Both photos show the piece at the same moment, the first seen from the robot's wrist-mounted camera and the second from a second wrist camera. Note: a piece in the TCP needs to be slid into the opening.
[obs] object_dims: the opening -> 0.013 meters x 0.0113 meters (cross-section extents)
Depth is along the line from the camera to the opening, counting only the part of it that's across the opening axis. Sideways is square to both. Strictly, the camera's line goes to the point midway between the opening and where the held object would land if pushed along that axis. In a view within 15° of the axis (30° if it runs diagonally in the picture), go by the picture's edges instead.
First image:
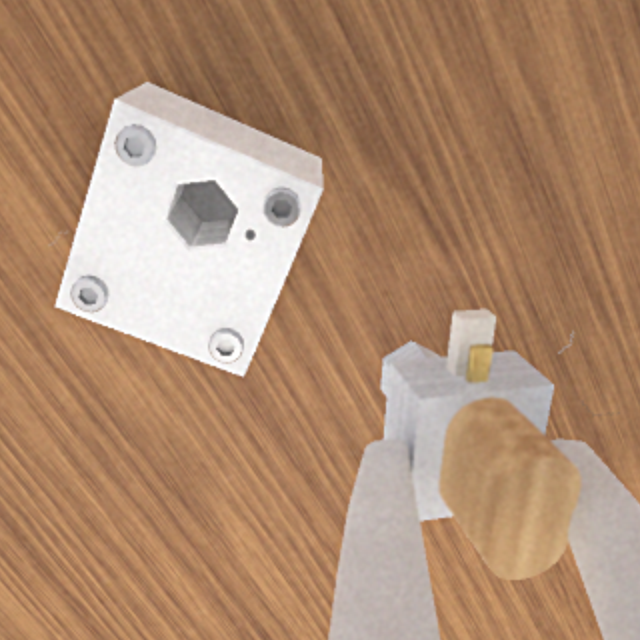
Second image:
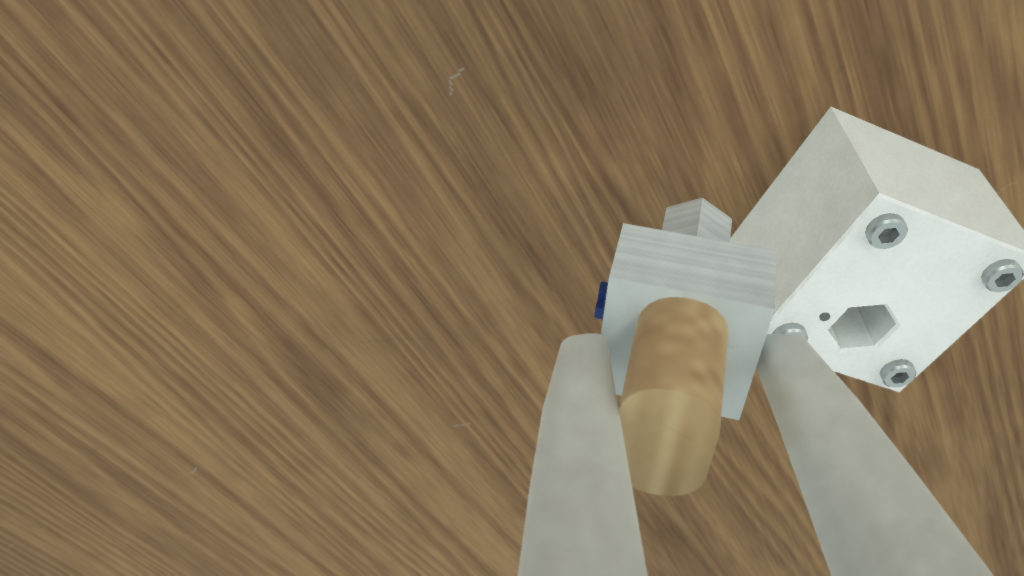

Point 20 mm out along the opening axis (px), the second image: (898, 409)
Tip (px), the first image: (407, 369)
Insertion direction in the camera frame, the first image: [-0.02, -0.46, 0.89]
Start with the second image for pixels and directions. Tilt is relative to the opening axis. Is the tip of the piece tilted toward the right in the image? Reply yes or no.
yes
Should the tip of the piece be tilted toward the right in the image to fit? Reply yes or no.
no
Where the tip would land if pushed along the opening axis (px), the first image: (405, 360)
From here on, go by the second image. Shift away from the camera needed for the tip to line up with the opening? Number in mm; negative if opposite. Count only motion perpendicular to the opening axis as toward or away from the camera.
42
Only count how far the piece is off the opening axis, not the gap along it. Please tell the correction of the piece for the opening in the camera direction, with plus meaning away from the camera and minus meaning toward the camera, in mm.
+42 mm
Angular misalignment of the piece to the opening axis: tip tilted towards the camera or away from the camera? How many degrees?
7.8° away
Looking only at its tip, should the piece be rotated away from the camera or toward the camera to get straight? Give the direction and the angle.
Toward the camera, 7.8°
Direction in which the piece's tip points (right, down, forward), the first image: [-0.27, -0.46, 0.85]
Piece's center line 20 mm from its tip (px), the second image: (684, 303)
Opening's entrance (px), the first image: (202, 214)
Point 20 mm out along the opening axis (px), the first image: (185, 247)
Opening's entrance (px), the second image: (862, 329)
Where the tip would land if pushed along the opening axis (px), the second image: (692, 211)
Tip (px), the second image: (696, 226)
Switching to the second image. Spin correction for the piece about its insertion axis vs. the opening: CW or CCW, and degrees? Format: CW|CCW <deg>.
CW 21.3
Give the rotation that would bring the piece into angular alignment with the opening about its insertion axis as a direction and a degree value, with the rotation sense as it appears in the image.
clockwise 21.3 deg
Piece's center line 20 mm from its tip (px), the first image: (451, 421)
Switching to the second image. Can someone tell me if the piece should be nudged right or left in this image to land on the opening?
It should be nudged right.
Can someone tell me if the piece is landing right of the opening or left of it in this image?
It's landing left of it.
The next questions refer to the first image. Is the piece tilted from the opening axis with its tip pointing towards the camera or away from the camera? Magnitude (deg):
1.1° towards
